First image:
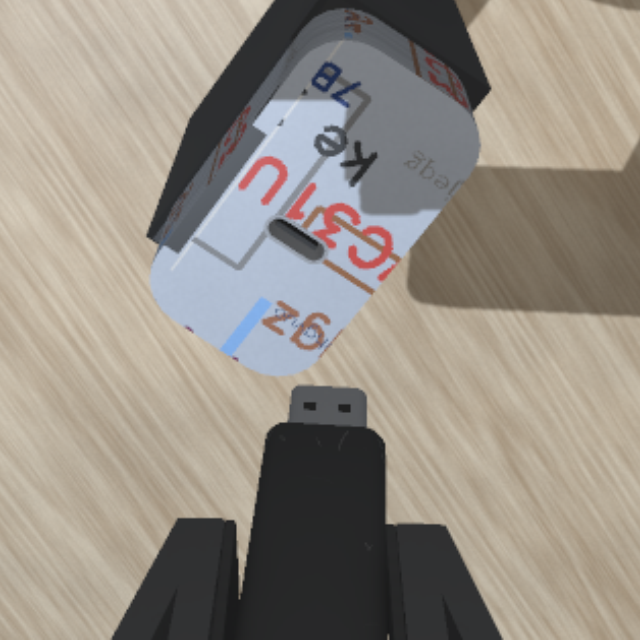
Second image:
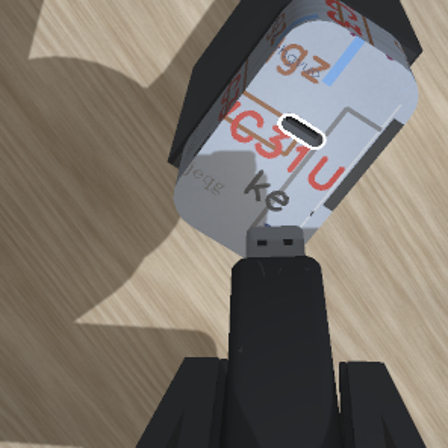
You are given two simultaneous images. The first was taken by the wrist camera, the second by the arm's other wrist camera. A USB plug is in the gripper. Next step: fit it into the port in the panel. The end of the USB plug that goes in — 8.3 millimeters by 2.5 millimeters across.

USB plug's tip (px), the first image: (329, 394)
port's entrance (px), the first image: (296, 239)
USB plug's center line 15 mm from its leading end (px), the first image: (320, 512)
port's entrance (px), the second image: (302, 131)
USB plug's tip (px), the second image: (274, 231)
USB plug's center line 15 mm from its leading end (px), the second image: (278, 324)
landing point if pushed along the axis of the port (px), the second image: (276, 125)
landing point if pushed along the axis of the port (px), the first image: (331, 248)

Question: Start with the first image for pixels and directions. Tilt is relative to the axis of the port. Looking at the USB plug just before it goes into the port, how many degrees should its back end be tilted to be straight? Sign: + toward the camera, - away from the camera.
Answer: -2°

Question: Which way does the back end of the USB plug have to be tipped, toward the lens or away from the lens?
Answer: Away from the lens

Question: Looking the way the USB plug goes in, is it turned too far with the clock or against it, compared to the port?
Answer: Against it

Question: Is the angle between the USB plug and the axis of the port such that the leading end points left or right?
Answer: right
